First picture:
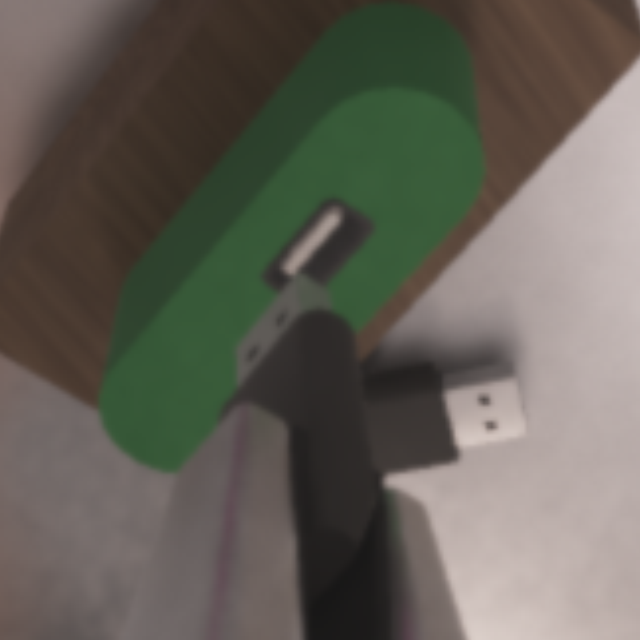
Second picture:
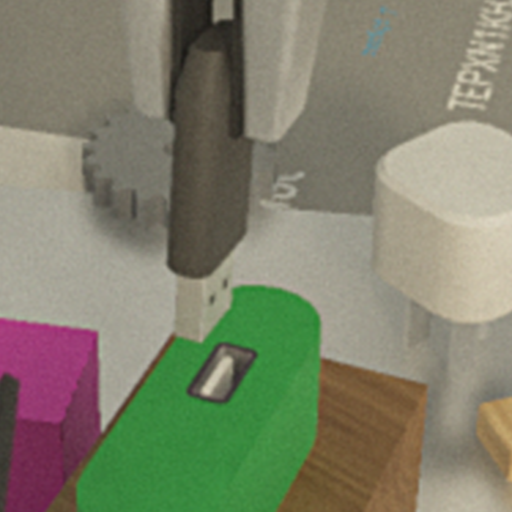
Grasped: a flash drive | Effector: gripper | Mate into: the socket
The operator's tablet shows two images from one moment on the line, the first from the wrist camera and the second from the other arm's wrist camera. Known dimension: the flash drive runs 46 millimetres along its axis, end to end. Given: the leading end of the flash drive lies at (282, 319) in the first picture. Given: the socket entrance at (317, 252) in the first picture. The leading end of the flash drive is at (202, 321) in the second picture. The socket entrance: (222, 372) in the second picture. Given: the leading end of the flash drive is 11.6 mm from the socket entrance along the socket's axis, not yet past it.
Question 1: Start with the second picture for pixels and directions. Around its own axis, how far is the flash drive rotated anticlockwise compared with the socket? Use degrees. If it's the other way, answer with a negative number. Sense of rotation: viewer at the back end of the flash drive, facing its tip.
0
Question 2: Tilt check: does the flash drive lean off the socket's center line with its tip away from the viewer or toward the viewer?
Toward
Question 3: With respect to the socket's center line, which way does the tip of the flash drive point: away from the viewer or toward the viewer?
Toward
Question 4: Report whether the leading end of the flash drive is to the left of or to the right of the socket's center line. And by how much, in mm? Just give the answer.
3.1 mm left
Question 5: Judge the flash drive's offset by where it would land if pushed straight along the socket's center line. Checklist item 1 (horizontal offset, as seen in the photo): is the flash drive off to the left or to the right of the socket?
Left
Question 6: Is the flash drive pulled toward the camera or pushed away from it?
pulled
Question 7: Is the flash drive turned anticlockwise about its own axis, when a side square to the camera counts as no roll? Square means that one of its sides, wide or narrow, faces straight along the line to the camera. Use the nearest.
No
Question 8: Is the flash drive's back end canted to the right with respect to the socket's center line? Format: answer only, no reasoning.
Yes
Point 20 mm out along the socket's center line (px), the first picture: (313, 354)
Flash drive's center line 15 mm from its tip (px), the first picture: (287, 392)
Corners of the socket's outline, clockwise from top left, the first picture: (332, 203), (367, 226), (303, 299), (268, 277)
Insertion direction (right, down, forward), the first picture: [0.03, -0.50, 0.86]
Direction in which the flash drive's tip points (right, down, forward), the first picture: [-0.04, -0.42, 0.90]
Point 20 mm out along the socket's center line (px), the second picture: (224, 266)
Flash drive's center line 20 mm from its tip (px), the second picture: (210, 202)
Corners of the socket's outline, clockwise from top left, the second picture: (222, 345), (252, 353), (222, 400), (191, 392)
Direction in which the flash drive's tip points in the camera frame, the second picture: [-0.05, 0.89, 0.45]
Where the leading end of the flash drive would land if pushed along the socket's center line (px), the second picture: (201, 381)
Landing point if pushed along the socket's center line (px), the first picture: (286, 262)
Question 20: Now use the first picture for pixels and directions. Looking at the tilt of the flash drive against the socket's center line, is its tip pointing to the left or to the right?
Left
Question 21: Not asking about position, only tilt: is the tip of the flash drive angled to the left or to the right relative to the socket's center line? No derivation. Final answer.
Left
